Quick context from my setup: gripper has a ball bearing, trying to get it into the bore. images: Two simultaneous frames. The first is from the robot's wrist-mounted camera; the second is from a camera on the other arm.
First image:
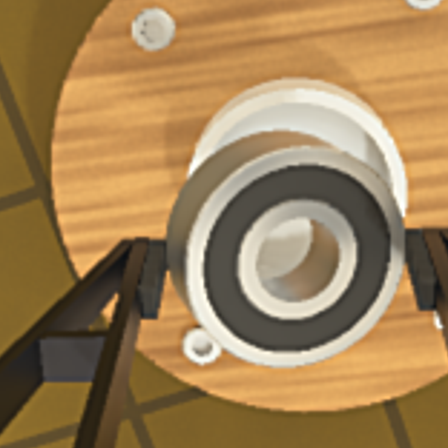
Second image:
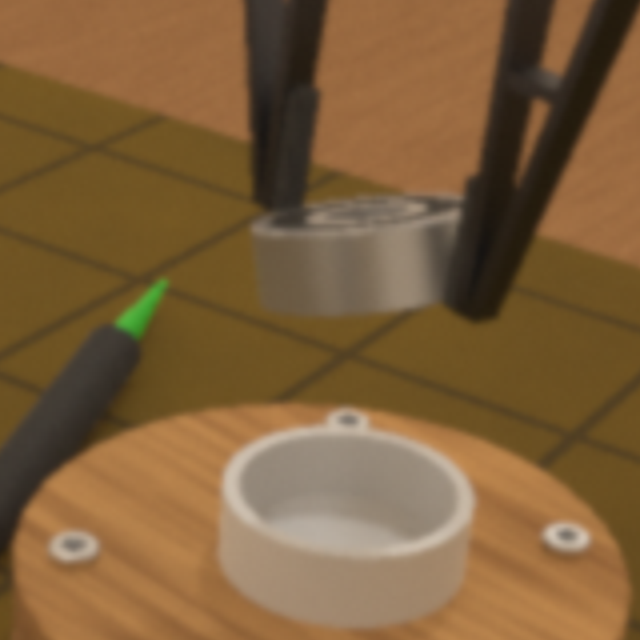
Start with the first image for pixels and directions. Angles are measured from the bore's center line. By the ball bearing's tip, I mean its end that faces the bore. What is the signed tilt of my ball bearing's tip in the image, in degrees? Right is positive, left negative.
-19°
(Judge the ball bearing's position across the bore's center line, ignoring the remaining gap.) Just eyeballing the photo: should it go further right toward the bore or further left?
It should go further right.
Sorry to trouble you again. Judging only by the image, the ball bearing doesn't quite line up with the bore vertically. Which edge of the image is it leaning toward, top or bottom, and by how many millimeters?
Top, 2.2 mm
